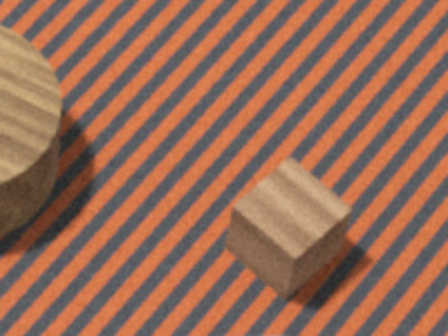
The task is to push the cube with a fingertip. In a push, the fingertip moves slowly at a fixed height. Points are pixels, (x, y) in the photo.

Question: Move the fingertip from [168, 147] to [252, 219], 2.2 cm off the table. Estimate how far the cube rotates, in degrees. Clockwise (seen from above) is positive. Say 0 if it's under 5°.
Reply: -32
